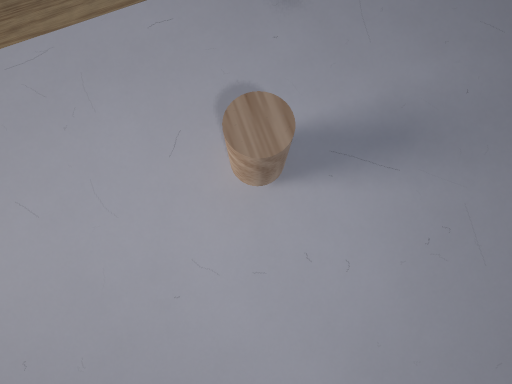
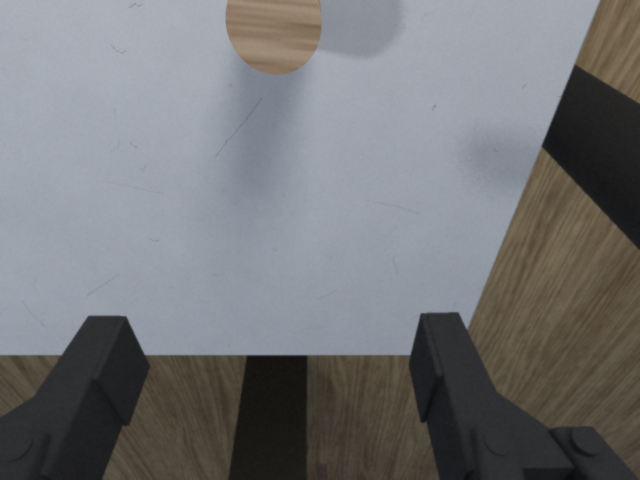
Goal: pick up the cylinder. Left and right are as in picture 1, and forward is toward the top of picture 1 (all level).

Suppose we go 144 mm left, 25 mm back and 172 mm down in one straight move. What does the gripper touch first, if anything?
Nothing
